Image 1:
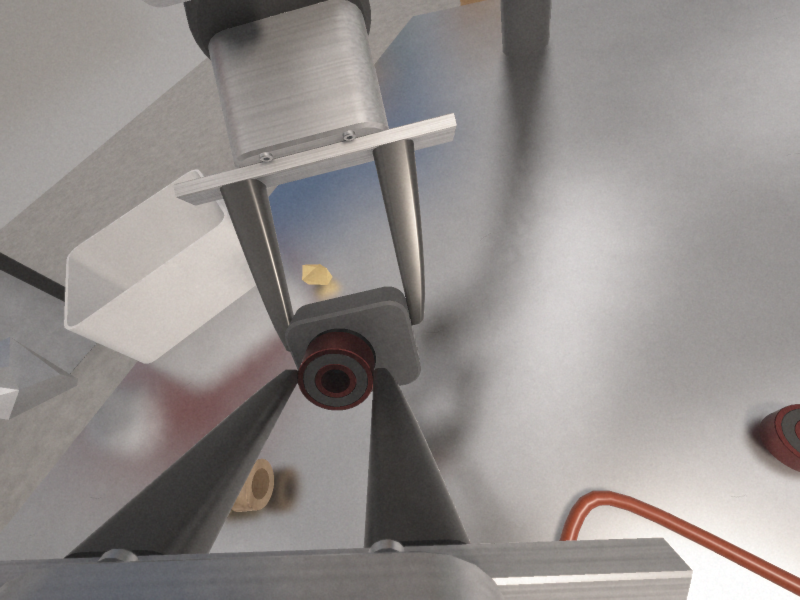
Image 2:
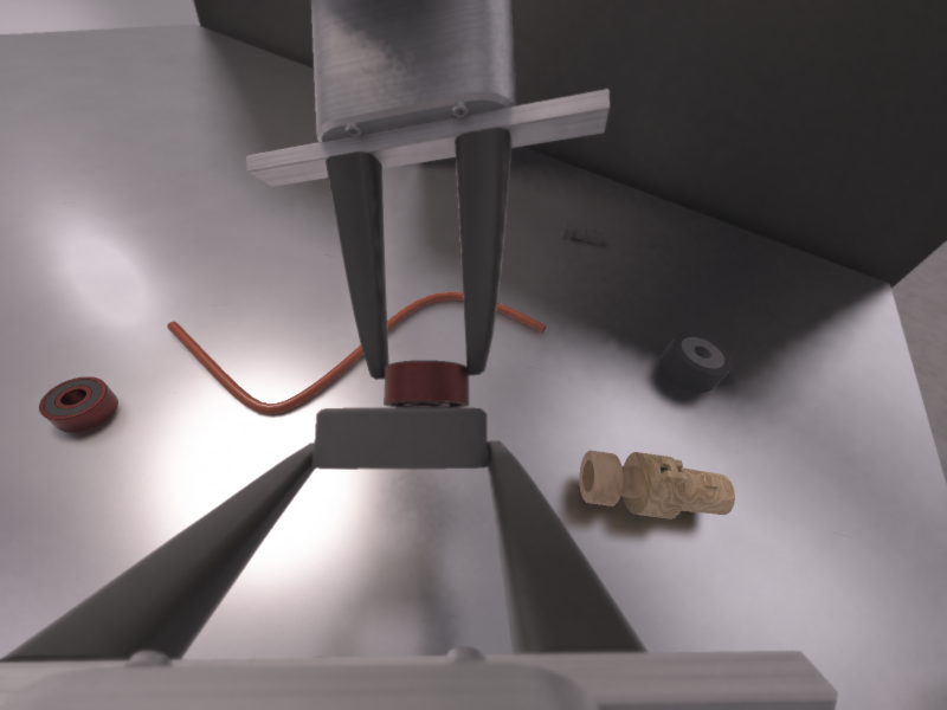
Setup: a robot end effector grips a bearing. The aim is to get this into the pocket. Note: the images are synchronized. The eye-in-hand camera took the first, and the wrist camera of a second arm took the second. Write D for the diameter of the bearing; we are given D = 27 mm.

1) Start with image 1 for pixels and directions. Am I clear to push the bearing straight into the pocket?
Yes. It's lined up and straight, so push it straight in.
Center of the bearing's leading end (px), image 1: (339, 362)
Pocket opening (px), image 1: (340, 359)
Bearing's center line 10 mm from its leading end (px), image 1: (336, 378)
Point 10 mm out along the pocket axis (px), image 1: (337, 374)
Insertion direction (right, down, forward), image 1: [-0.04, -0.40, 0.92]
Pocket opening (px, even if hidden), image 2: (426, 412)
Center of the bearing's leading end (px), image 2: (426, 405)
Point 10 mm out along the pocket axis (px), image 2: (426, 381)
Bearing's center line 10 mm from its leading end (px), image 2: (427, 374)
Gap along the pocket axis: 2.4 mm
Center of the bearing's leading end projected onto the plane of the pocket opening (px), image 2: (426, 412)
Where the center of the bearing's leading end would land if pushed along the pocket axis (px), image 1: (340, 358)
